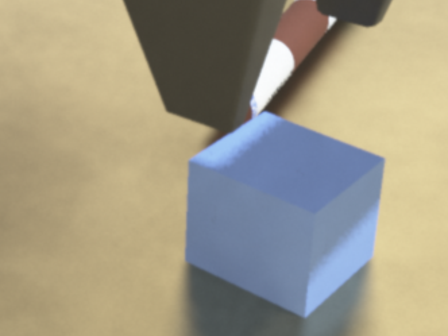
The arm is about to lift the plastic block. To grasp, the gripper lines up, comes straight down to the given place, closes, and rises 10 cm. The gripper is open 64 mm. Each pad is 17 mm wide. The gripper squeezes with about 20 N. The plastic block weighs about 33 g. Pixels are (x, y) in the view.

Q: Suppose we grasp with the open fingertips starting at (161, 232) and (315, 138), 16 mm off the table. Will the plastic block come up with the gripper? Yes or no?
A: Yes
